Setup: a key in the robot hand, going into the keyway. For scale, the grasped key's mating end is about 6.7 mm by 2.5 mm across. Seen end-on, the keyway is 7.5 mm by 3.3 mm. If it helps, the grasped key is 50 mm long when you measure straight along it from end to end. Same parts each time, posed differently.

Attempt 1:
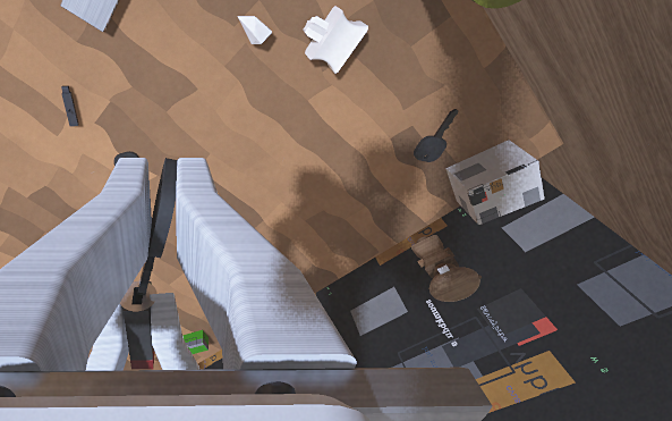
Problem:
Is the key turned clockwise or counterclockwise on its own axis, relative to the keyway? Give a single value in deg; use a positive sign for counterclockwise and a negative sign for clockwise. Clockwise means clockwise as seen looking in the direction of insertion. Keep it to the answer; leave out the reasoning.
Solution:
-1
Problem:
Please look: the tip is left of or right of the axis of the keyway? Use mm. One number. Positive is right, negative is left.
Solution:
1
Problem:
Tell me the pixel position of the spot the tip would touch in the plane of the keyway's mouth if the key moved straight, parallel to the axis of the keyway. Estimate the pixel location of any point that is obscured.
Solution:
(141, 294)
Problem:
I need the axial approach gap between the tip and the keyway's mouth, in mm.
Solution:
1

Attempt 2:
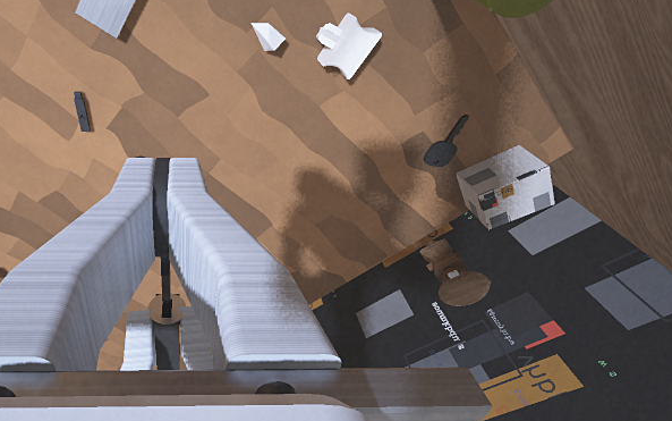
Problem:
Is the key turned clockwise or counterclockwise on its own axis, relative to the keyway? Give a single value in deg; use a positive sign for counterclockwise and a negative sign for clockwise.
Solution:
0
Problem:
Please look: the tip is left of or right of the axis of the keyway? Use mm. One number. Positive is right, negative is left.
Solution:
0
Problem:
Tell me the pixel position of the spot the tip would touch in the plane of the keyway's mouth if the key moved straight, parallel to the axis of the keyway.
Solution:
(167, 308)
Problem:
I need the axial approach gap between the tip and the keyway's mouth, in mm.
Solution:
4

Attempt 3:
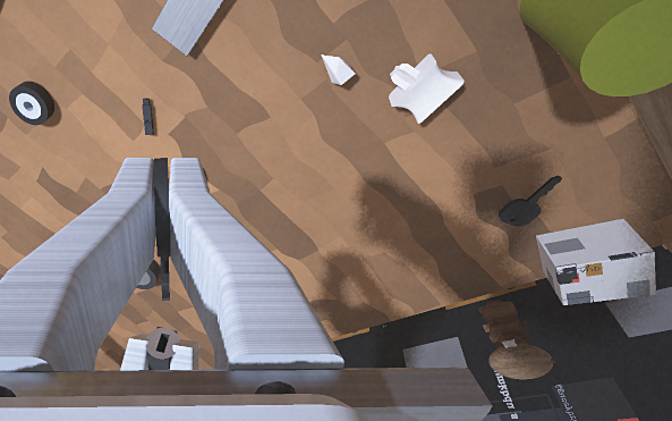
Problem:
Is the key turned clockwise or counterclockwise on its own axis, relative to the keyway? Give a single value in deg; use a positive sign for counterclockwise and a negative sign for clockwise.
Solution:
18
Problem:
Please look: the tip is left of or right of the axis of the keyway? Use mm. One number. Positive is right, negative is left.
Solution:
1
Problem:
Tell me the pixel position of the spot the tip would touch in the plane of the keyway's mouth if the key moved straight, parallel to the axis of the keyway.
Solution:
(166, 343)
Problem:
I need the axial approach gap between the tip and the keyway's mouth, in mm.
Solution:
27
